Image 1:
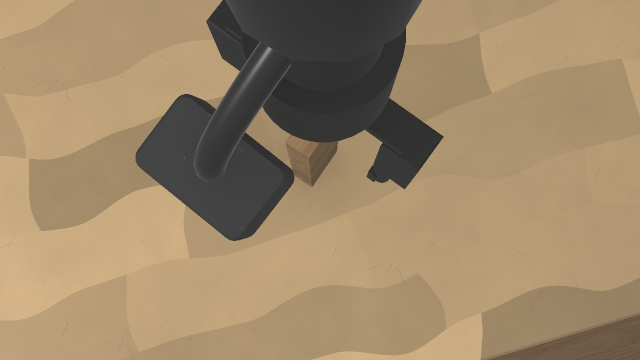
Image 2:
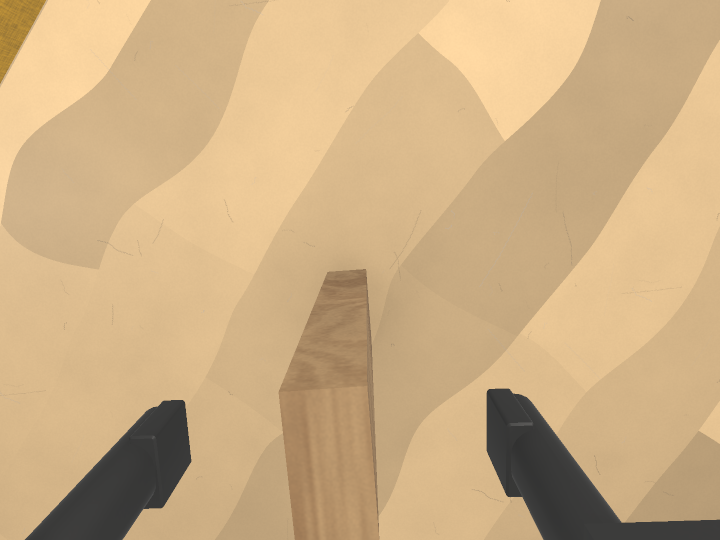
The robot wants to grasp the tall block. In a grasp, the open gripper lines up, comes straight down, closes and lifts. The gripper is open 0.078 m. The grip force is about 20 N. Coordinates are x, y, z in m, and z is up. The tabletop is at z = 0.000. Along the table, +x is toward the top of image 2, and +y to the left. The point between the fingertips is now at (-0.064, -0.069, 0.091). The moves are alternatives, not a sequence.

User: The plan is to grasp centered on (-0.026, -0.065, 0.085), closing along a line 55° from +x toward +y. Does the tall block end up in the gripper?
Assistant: No.

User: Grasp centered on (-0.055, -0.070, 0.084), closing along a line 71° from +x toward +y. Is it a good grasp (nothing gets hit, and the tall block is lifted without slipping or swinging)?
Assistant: Yes

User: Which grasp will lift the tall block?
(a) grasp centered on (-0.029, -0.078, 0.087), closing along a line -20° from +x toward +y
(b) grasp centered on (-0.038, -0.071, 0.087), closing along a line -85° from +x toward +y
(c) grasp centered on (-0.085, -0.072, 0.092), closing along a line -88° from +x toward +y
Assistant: (b)

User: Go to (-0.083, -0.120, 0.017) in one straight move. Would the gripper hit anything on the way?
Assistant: Yes

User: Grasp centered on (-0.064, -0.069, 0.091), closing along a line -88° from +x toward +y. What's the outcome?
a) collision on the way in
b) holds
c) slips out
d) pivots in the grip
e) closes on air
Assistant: b

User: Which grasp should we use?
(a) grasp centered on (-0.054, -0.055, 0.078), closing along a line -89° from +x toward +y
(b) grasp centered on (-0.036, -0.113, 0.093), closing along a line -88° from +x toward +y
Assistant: (a)
